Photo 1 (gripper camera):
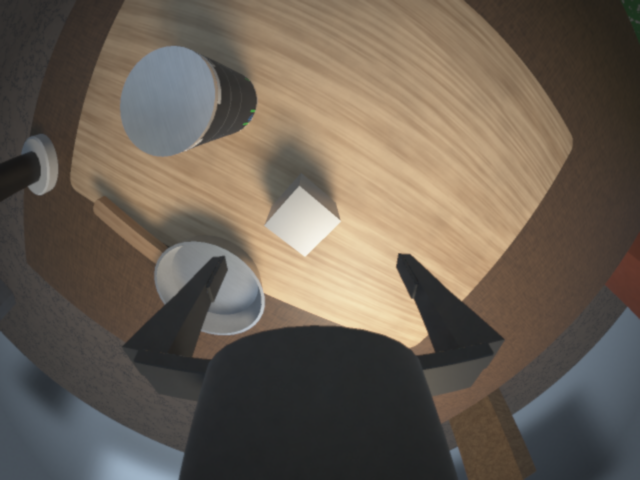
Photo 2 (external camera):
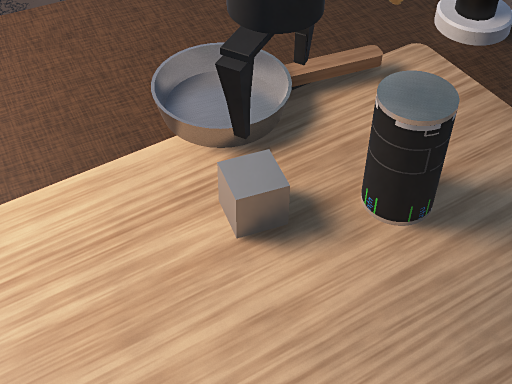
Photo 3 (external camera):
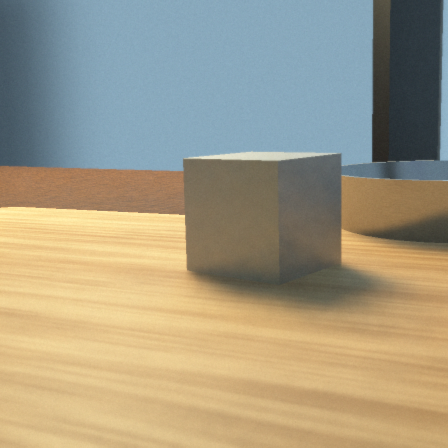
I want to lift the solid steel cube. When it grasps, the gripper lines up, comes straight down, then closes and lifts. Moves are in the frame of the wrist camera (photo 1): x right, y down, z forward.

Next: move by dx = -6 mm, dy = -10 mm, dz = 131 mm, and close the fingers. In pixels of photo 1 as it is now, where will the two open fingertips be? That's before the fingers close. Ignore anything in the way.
(264, 241) and (354, 240)

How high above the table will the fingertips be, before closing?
25 mm

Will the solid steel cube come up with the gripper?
No.

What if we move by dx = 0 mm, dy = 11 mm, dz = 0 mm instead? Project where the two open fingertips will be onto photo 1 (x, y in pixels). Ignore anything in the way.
(227, 282) and (396, 280)

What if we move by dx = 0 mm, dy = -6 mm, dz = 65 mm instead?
(255, 248) and (373, 246)

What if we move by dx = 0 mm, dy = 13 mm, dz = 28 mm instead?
(241, 278) and (383, 276)

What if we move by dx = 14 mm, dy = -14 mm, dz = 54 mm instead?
(270, 237) and (394, 235)

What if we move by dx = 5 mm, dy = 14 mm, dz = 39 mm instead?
(253, 277) and (387, 275)

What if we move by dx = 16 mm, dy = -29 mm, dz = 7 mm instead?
(257, 210) and (418, 210)

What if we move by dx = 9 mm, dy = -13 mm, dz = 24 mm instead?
(253, 238) and (399, 236)

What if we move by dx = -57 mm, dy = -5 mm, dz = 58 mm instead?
(187, 249) and (300, 248)
